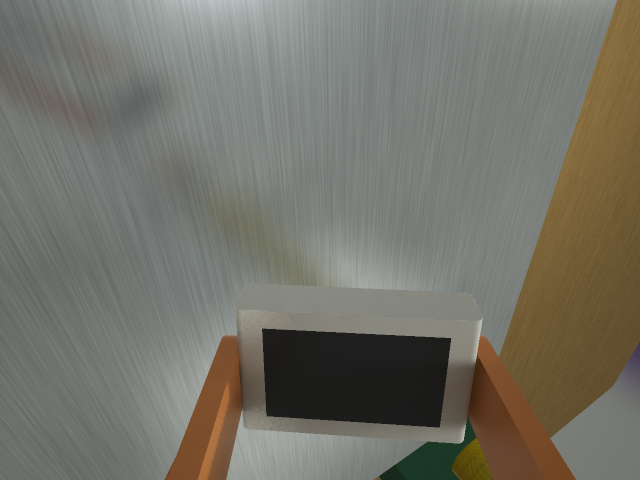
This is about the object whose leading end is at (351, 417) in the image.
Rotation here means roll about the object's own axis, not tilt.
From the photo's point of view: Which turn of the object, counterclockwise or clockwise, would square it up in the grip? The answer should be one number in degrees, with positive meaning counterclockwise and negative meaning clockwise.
5
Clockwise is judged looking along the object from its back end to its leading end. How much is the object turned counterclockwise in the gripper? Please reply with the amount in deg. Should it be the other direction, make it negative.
-5
